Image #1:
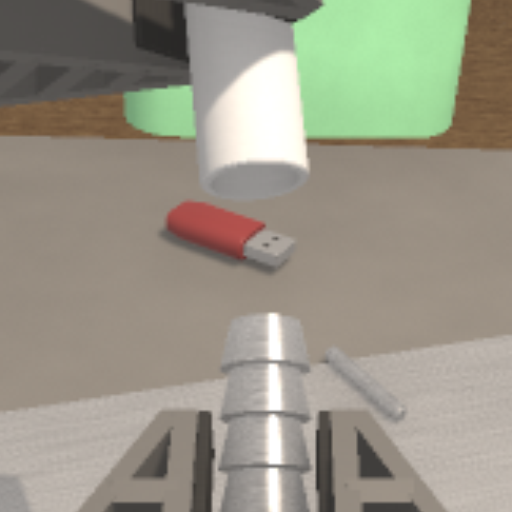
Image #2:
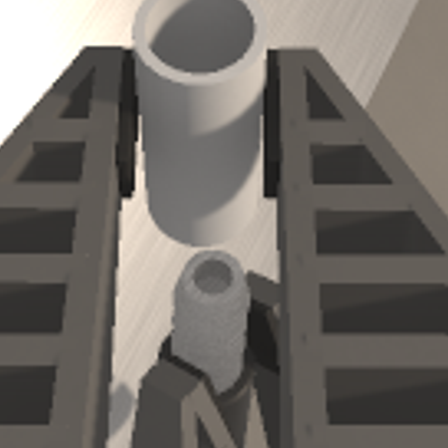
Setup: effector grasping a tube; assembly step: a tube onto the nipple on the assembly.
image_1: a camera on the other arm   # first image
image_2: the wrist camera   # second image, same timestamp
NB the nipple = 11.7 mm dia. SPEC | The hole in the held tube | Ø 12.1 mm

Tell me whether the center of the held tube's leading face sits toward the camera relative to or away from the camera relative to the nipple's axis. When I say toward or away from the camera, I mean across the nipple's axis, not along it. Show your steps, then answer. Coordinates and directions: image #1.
Image #1: leading end at [254, 182], nipple at [265, 323]
Image #2: leading end at [202, 196], nipple at [213, 276]
Let g be the gap along the axis, d the offset away from image #1's camera, and s the offset to the right in image #1
s ≈ -1.5 mm
In image #1 it looks 19.2 mm out along the axis: 0.97 g - 0.26 d = 19.2
In image #2 it looks -2.3 mm across the axis (right is positive): -0.8 d + 0.6 s = -2.3
Solving: g = 20.3 mm, d = 1.7 mm
Answer: Away
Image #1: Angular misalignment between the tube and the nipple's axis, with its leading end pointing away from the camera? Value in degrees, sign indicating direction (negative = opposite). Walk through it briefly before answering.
Leading end at [254, 182]
20 mm back along its center line: [241, 46]
If it were straight, that would be at [255, 48]
The difference has a component of 2.2 px toward the camera
At about 3.58 px/mm, that's 2.2 / 3.58 = 0.6 mm
Its back end leans asin(0.6 / 20) = 2° that way, so its leading end points away from the camera
Answer: +2
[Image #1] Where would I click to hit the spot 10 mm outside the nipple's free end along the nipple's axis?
[265, 250]
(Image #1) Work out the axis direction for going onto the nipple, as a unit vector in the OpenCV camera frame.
[0.00, 0.97, -0.26]
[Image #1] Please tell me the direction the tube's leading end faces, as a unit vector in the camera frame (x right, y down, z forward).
[0.10, 0.97, -0.22]
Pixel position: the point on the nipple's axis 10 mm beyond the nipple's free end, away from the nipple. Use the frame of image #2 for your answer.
[216, 239]
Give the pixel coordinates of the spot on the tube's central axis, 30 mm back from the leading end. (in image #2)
[200, 67]
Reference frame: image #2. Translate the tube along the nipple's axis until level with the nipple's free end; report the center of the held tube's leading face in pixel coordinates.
[197, 276]
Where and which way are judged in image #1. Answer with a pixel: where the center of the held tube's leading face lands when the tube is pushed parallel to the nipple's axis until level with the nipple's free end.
[253, 327]
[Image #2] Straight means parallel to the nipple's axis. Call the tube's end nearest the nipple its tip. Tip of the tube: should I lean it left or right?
Left.
